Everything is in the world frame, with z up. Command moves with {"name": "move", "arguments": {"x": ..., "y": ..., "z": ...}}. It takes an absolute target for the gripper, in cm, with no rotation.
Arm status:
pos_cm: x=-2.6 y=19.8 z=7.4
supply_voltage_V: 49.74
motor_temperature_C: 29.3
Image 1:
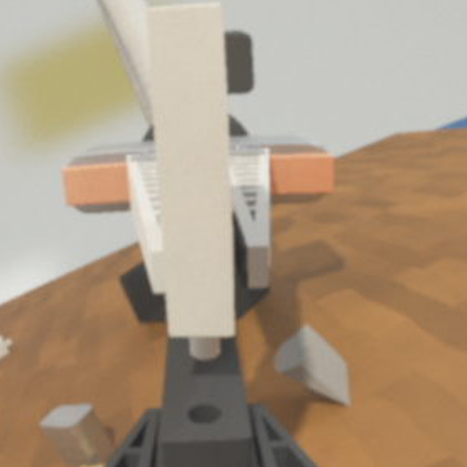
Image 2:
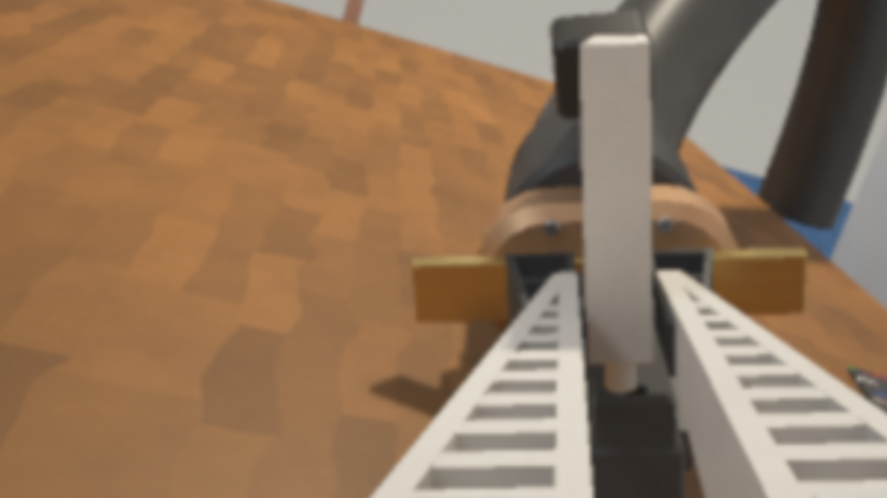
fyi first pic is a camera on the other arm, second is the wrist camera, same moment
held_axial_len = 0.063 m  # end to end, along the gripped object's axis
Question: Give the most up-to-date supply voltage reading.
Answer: 49.74 V
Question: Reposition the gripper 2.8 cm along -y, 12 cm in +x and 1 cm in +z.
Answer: {"name": "move", "arguments": {"x": 9.4, "y": 17.0, "z": 8.4}}
